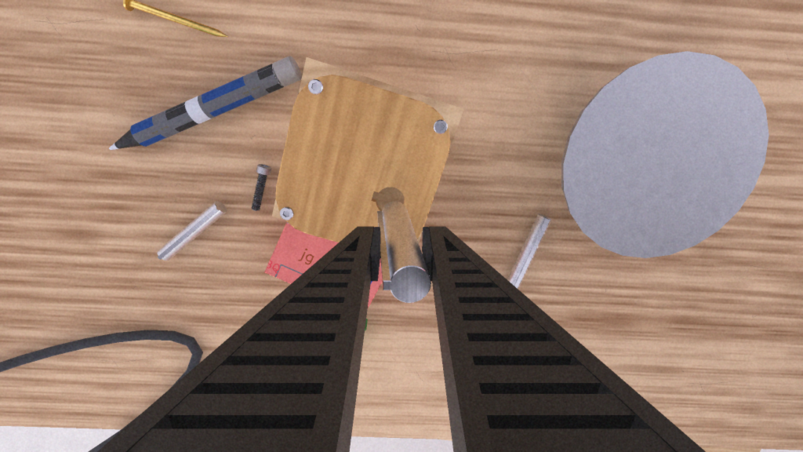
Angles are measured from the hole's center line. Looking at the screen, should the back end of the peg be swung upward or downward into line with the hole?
upward
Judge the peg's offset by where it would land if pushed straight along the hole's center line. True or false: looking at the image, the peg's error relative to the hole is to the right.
True
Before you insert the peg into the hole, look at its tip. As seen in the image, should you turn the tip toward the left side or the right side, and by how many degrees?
The right side, 3 degrees
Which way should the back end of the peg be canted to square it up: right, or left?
It should be canted left.
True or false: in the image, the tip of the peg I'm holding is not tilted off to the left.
False
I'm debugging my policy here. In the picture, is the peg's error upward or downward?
Downward
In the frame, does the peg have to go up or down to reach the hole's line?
It has to go up in the frame.
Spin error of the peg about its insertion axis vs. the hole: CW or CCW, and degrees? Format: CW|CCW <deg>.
CCW 17
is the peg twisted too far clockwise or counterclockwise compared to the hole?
counterclockwise
